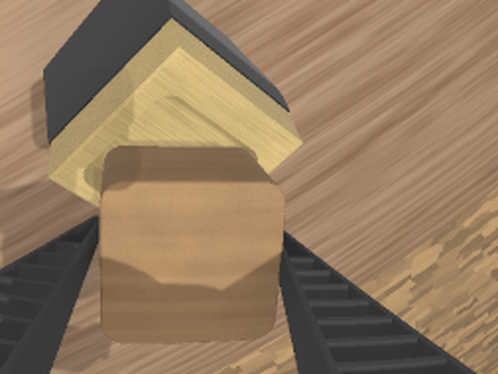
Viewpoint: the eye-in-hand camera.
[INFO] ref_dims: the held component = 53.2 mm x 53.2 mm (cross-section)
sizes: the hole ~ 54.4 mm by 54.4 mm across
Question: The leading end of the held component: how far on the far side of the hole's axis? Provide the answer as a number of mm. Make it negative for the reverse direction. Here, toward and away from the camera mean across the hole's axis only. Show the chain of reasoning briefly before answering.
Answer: Leading end at (177, 217), hole at (171, 169)
Gap along the axis ≈ 28.7 mm
Pushed straight in, it lands at (168, 167)
Its miss has a component of 2.5 px nearer to the camera
Scale that way ≈ 1.91 px/mm
Offset = 2.5 / 1.91 = 1.3 mm
Answer: -1.3
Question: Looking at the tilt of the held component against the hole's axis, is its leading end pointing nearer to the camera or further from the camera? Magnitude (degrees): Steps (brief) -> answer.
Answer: If it were straight, the held component would be seen about 45° from end-on
It's seen about 22° from end-on
Its back end leans 45 - 22 = 23° nearer to the camera, so its leading end points further from the camera
Answer: Further, 23°
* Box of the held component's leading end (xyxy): [103, 144, 254, 281]
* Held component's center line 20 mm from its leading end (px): (183, 238)
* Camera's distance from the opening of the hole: 23.5 cm
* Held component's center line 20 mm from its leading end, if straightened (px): (185, 257)
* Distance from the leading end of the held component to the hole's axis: 1.6 mm
